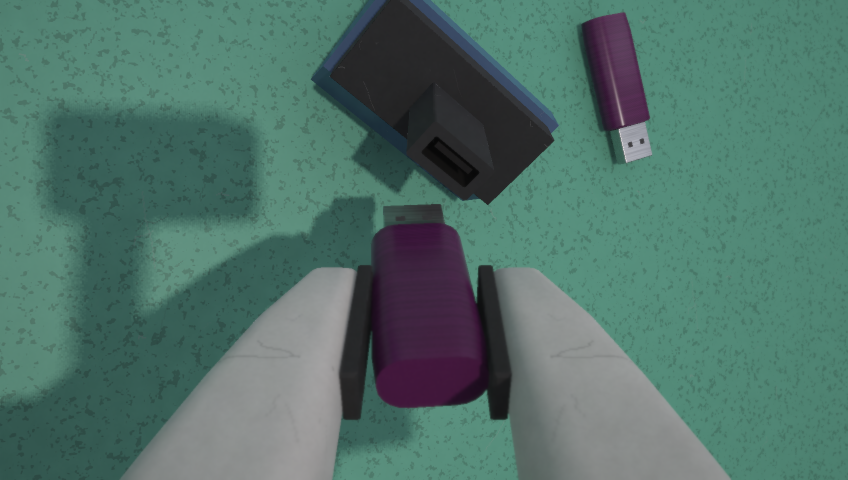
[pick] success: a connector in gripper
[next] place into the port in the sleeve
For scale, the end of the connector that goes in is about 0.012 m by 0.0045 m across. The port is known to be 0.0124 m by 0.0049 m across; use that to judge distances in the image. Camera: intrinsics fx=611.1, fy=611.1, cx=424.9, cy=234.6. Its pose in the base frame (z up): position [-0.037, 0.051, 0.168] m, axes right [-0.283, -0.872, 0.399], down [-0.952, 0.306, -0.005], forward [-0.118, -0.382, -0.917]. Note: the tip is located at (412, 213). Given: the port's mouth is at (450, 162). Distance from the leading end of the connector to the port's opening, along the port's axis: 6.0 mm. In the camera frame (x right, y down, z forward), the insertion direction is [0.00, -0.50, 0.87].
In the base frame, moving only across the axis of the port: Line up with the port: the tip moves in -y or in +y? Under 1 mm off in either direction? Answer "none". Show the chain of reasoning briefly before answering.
Move right ≈ 8.2 mm, along [-0.26, -0.87, 0.41]
Move away from the camera ≈ -8.8 mm, along [-0.89, 0.06, -0.45]
y: 8.2 × -0.87 + -8.8 × 0.06 = -7.7 mm
Answer: -y
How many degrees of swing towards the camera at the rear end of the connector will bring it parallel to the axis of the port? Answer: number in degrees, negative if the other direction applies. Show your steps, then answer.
If it were straight, the connector would be seen about 28° from end-on
It's seen about 30° from end-on
Its rear end leans 30 - 28 = 2° away from the camera, so its tip points towards the camera
Answer: 2
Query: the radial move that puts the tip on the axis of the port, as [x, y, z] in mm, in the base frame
[5.7, -7.7, 7.3]
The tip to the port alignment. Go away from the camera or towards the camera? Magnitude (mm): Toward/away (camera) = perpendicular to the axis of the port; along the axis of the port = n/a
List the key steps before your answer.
Tip at (412, 213), port at (450, 162)
Gap along the axis ≈ 6.0 mm
Pushed straight in, it lands at (412, 200)
Its miss has a component of 37.7 px away from the camera
Scale that way ≈ 4.29 px/mm
Offset = 37.7 / 4.29 = 8.8 mm
Answer: Towards, 8.8 mm
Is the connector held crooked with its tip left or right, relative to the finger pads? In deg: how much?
Left, 5 degrees
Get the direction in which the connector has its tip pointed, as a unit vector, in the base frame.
[0.42, -0.41, -0.81]
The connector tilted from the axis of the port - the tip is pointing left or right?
Left
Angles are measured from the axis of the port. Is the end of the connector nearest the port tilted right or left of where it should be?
left
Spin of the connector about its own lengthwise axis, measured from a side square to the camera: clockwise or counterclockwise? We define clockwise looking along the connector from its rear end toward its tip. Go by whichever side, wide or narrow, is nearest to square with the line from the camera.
Clockwise
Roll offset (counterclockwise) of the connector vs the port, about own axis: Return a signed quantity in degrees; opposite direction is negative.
41
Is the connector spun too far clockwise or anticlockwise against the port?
anticlockwise
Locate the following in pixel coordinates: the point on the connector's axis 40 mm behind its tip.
(428, 342)
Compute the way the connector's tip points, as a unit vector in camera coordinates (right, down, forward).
[-0.08, -0.52, 0.85]
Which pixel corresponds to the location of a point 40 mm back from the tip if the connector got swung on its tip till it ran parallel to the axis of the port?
(407, 337)
